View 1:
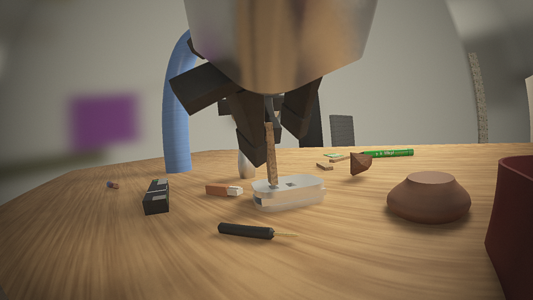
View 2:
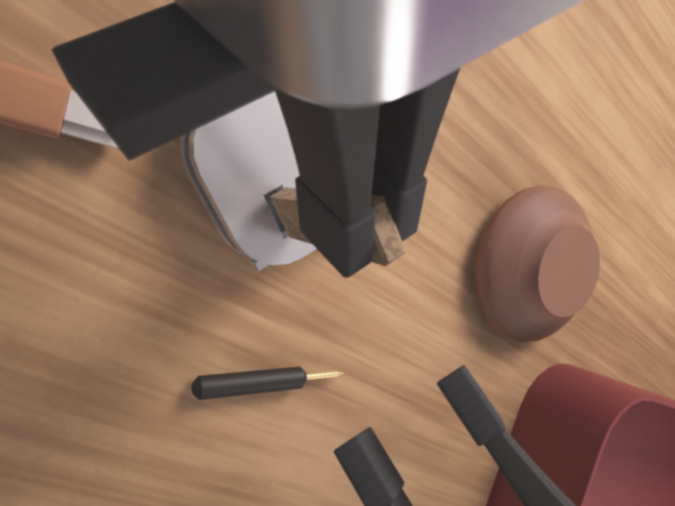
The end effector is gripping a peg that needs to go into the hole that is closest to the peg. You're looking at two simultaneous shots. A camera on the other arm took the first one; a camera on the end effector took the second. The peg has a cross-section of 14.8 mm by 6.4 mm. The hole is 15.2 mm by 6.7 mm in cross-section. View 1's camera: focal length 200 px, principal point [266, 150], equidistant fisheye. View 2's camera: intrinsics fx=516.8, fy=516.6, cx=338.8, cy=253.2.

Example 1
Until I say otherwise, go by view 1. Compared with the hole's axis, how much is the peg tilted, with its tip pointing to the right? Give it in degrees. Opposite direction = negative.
0
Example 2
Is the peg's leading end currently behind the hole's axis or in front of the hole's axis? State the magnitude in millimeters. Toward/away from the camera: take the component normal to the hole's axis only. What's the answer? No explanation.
0.0 mm
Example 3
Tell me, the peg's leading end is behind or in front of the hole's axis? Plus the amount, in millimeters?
0.0 mm
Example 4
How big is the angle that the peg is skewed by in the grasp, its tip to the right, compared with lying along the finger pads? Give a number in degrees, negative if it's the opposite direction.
0
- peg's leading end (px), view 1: [273, 183]
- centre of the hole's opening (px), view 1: [273, 186]
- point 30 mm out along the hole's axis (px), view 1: [270, 155]
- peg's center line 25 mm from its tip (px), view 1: [270, 157]
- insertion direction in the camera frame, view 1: [0.10, 0.99, 0.07]
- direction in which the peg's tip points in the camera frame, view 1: [0.10, 0.99, 0.07]
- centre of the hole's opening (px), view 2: [282, 211]
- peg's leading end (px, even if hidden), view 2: [286, 212]
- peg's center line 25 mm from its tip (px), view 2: [322, 219]
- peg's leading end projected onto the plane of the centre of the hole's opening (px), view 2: [283, 211]
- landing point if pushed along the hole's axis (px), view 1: [273, 186]
